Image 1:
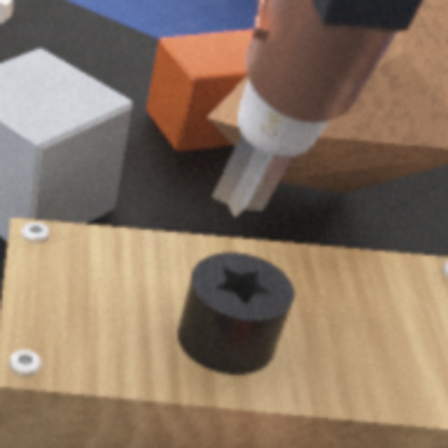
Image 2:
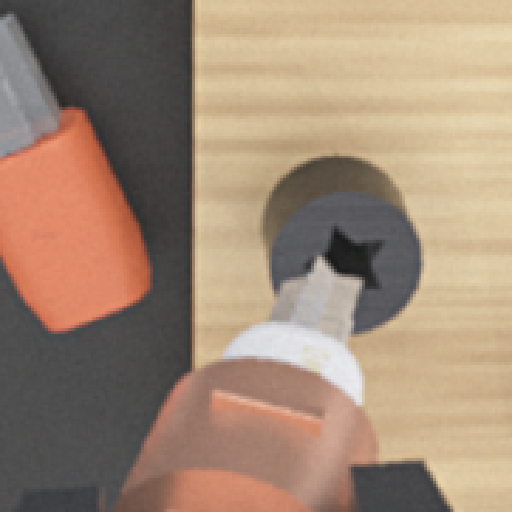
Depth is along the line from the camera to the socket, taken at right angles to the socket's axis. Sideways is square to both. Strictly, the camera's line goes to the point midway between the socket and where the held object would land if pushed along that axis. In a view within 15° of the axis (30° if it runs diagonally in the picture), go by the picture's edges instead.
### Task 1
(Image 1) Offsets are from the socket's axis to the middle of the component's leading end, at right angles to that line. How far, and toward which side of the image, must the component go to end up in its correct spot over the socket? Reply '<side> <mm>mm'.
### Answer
right 4.7mm
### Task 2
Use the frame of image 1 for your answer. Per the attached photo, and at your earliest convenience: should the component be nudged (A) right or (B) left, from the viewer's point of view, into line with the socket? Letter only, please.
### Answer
A
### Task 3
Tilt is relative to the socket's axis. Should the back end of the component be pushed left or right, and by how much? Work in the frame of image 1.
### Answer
Left, 8°
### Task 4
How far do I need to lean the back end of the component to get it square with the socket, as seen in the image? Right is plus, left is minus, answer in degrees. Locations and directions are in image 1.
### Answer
-8°
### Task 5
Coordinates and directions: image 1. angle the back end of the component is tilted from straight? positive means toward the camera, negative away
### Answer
+14°
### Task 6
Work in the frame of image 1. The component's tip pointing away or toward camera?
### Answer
away
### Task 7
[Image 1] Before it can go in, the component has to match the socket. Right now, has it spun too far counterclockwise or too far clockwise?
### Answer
clockwise
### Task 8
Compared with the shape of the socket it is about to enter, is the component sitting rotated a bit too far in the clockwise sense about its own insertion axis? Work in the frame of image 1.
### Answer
Yes
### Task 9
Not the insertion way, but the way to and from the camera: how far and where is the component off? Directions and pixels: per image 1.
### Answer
6.4 mm too close to the camera
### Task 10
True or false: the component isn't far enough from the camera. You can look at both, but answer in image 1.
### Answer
True
